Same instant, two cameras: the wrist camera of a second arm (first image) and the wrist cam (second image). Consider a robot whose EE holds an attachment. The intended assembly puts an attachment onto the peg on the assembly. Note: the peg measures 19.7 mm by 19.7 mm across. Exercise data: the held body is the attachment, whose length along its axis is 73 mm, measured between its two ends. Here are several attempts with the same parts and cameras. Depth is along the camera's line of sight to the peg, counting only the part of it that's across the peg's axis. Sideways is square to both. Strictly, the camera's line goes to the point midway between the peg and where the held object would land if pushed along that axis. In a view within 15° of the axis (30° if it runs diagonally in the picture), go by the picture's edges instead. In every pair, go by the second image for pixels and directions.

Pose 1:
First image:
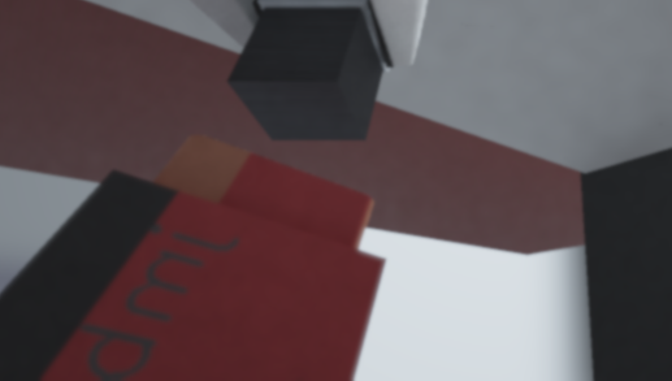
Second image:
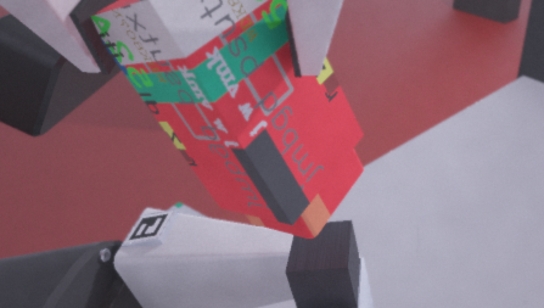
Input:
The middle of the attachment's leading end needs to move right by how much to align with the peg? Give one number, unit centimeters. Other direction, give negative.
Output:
0.0
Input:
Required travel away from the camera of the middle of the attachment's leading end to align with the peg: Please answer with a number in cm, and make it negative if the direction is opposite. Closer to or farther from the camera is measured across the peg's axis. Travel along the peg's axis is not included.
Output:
0.0
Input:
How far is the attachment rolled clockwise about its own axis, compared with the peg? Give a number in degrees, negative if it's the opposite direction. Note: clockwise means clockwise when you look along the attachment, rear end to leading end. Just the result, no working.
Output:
31

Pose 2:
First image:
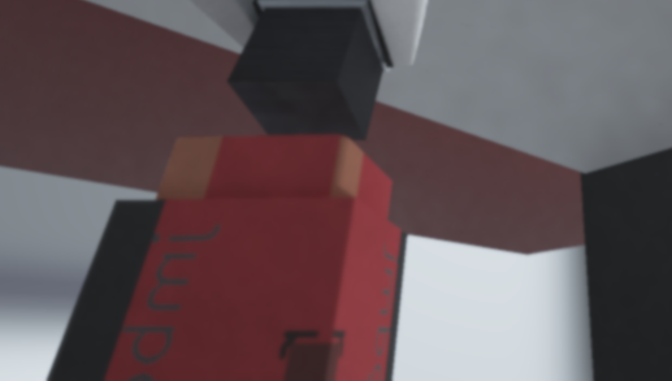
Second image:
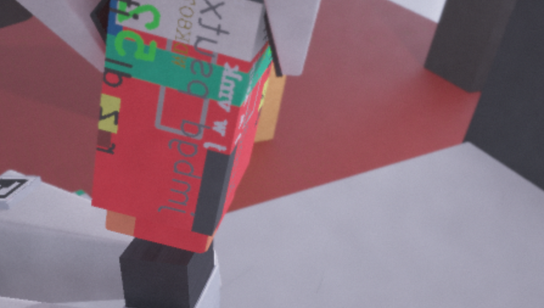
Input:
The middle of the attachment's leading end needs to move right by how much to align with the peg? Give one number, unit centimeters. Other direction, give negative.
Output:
-0.2
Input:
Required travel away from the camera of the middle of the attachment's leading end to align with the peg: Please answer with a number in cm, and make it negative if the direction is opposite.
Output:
0.0
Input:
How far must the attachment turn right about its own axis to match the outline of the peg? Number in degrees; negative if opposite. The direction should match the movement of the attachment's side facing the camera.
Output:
-2

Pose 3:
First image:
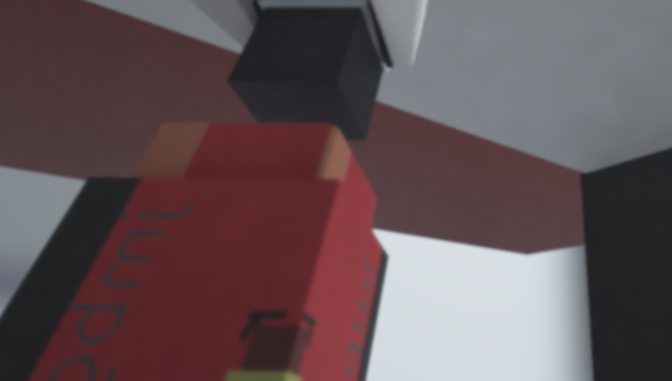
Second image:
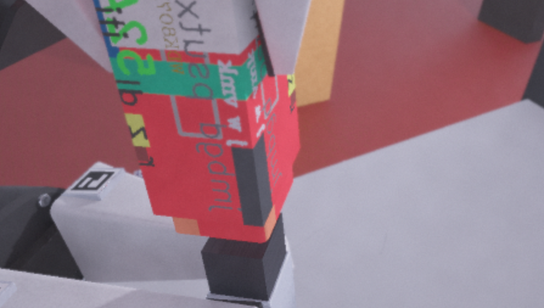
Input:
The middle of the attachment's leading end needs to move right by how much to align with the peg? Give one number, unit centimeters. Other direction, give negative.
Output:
0.0
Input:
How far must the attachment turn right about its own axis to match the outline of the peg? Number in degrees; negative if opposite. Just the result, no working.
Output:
0
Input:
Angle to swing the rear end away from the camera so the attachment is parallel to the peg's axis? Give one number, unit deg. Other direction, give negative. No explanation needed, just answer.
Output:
0

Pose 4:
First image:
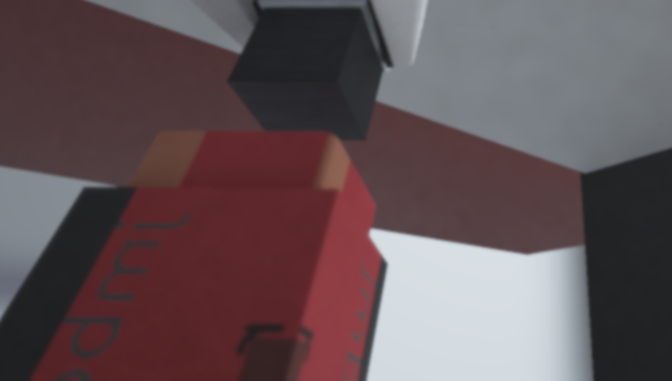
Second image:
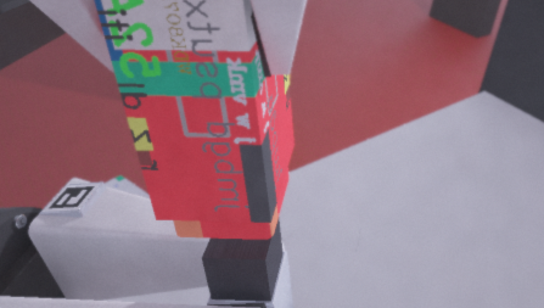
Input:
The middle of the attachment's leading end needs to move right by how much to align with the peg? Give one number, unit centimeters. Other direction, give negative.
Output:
0.0
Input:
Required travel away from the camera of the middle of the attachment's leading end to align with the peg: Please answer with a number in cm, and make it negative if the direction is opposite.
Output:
0.0
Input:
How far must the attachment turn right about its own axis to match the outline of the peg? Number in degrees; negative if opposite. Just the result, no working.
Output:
0
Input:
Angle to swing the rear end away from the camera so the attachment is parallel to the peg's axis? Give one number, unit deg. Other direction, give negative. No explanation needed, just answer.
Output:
0
